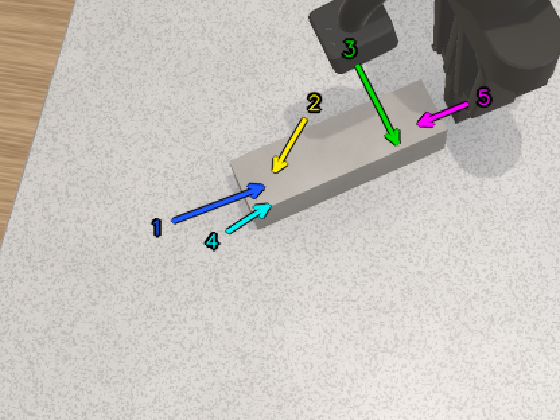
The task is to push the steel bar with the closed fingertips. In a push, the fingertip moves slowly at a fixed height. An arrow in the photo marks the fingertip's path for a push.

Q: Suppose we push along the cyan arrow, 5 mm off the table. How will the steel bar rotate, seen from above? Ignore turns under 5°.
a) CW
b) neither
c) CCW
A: b
